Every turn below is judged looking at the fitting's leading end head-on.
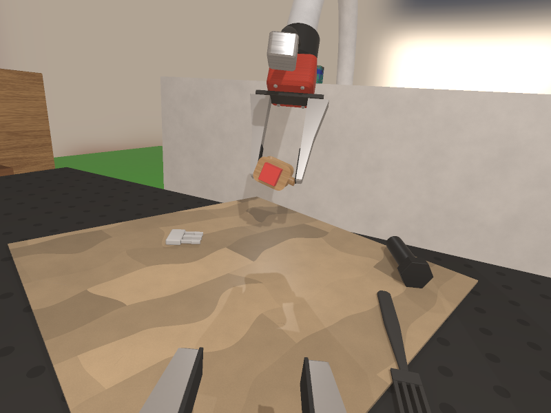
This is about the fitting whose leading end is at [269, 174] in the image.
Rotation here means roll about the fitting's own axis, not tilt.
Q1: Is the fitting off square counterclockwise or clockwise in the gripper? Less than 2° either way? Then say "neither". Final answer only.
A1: clockwise
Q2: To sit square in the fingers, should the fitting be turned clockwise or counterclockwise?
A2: counterclockwise
